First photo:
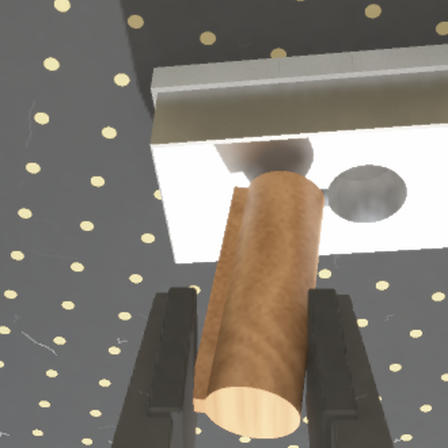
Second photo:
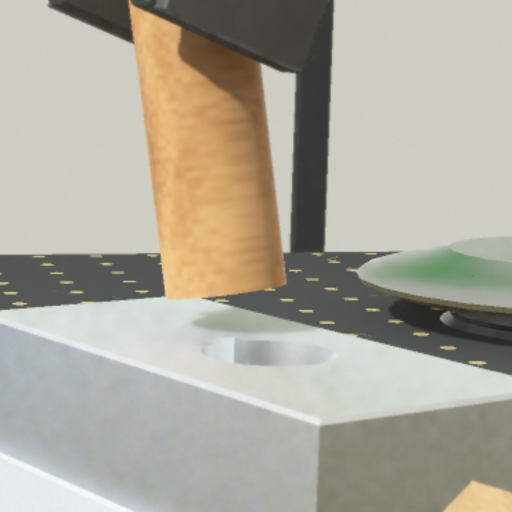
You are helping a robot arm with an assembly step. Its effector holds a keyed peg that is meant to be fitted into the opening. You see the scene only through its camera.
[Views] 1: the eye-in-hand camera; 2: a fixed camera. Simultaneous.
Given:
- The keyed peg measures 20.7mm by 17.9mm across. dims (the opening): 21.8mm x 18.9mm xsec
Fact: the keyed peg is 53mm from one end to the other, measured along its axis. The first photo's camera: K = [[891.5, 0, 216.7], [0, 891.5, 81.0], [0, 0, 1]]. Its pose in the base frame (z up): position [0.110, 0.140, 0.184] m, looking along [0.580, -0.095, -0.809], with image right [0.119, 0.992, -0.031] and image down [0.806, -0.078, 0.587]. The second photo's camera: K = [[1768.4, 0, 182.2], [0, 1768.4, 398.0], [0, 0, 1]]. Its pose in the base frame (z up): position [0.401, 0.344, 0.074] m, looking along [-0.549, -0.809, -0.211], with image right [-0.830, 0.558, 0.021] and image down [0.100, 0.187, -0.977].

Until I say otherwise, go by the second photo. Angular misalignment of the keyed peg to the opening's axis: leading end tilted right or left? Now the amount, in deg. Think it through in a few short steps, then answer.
Leading end at [226, 290]
30 mm back along its center line: [201, 86]
If it were straight, that would be at [231, 84]
The difference has a component of 30.6 px left
At about 6.92 px/mm, that's 30.6 / 6.92 = 4.4 mm
Its tail end leans asin(4.4 / 30) = 8° that way, so its leading end points right
So: right, 8 degrees

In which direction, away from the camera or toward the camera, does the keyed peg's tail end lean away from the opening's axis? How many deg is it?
away, 5 degrees

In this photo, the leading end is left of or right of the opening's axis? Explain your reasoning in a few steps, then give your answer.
Leading end at [226, 290], opening at [269, 352]
Gap along the axis ≈ 5.6 mm
Pushed straight in, it lands at [225, 328]
Its miss has a component of 45.1 px left
Scale that way ≈ 7.01 px/mm
Offset = 45.1 / 7.01 = 6.4 mm
So: left

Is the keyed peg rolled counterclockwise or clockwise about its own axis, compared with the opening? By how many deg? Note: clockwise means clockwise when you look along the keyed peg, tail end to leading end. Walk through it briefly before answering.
Across its leading end, its midline runs from [173, 299] to [277, 282]
Matched to the opening, that would run from [176, 299] to [274, 282]
So it's rolled about 6° clockwise
So: clockwise, 6 degrees

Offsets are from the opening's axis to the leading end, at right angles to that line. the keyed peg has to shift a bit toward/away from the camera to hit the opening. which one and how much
toward, 18.7 mm

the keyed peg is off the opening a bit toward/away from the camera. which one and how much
away, 18.7 mm
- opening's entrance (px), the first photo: [366, 194]
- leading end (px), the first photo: [285, 198]
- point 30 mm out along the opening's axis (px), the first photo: [381, 294]
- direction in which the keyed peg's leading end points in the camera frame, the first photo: [0.17, -0.65, 0.74]
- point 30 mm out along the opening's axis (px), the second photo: [276, 132]
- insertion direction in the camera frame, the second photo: [-0.02, 0.98, 0.21]
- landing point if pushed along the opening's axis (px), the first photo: [284, 181]
